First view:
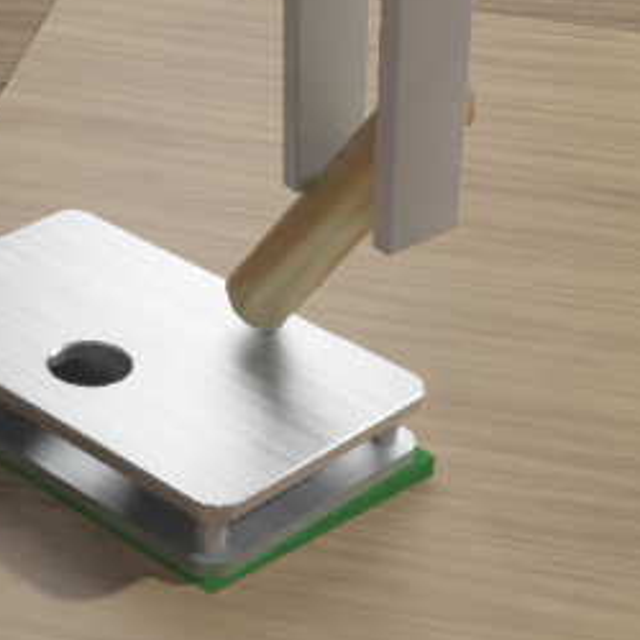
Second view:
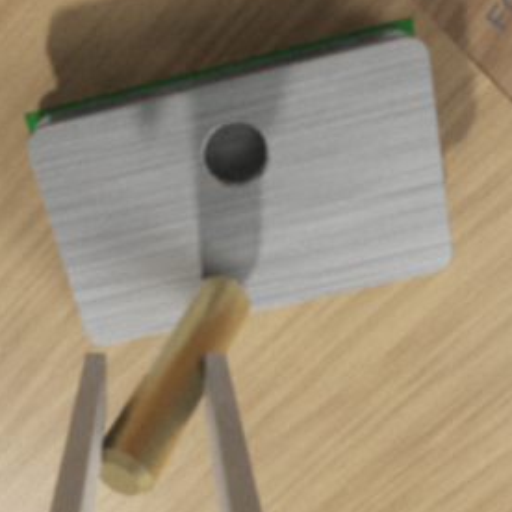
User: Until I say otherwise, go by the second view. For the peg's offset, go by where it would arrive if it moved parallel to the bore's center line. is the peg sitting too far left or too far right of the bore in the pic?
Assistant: too far left

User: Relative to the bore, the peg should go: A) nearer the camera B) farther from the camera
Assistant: A

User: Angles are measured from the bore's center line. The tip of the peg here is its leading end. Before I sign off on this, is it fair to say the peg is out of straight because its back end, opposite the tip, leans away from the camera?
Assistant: Yes

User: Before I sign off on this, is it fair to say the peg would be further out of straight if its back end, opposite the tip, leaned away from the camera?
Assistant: Yes

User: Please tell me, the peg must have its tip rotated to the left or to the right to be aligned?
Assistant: To the left.

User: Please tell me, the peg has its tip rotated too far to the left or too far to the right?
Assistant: Too far to the right.
